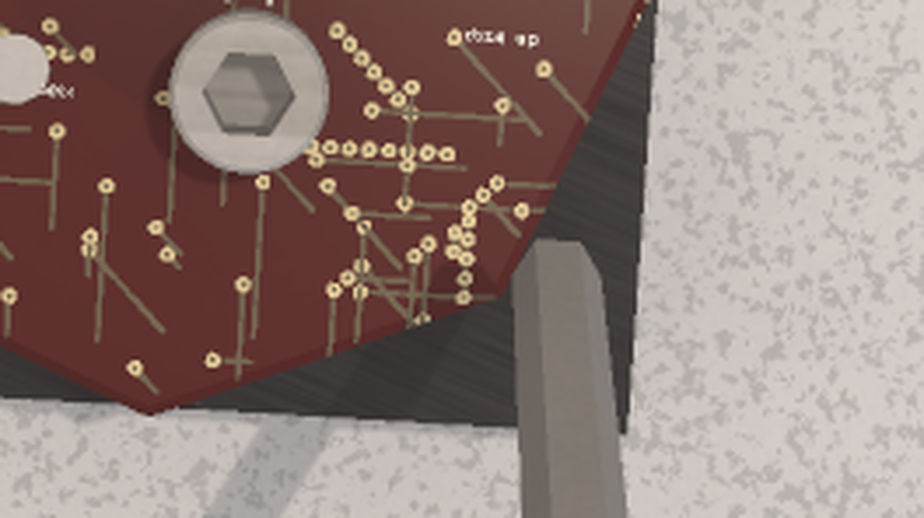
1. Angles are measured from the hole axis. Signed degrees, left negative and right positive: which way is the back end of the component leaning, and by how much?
-5°

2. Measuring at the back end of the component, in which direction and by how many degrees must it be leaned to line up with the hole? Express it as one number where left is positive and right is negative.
-5°

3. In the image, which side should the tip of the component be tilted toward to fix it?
Left

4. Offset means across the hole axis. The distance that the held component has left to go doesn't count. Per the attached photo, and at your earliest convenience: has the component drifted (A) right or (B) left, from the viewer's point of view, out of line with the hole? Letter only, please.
A

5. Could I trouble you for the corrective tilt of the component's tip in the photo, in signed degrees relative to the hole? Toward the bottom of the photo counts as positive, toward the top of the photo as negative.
+17°

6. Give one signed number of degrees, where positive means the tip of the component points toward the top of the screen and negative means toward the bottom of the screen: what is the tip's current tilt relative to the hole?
17

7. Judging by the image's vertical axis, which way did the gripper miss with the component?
Down

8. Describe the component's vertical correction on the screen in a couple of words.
Move it up

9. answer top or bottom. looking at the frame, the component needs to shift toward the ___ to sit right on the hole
top
